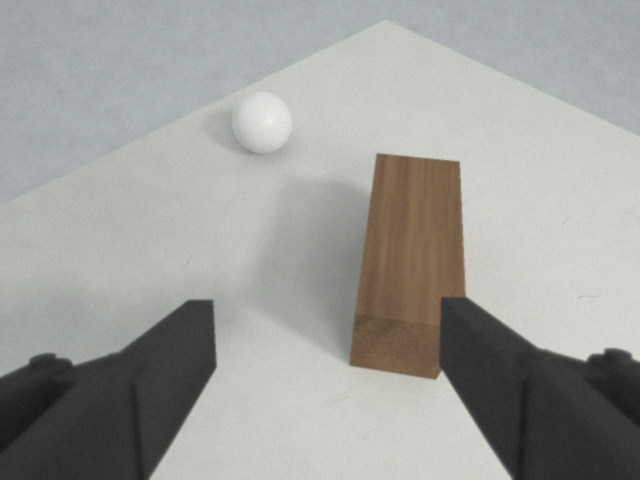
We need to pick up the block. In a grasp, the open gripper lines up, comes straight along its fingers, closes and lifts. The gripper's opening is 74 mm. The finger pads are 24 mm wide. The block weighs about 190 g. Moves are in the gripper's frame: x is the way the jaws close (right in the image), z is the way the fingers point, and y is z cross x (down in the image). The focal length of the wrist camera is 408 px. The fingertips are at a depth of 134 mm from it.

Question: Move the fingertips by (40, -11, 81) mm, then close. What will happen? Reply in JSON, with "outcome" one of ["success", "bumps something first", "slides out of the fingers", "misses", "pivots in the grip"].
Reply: {"outcome": "success"}
